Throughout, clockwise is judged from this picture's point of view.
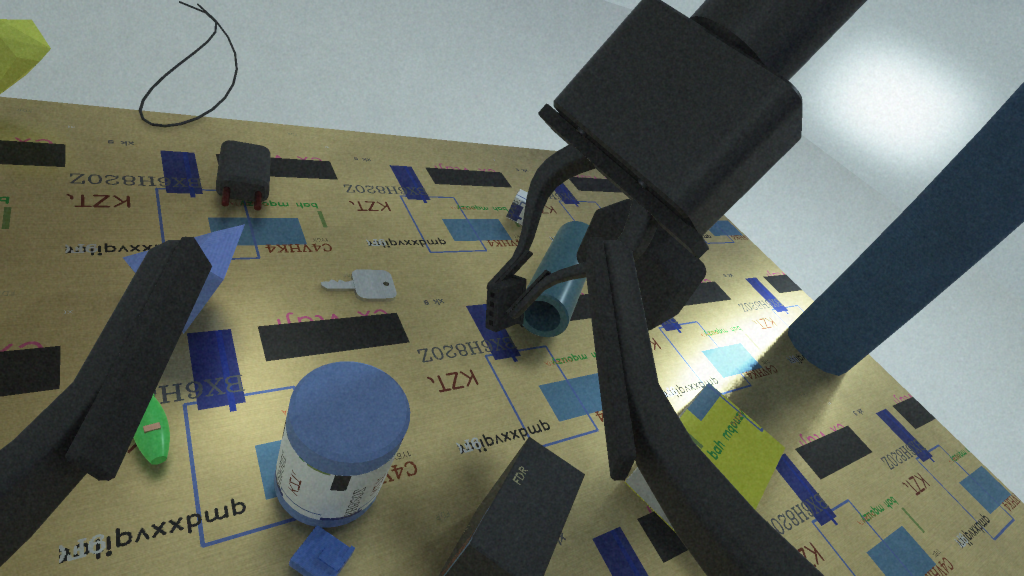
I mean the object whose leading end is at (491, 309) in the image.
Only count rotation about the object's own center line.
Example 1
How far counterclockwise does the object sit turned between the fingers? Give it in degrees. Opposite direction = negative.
+27.1
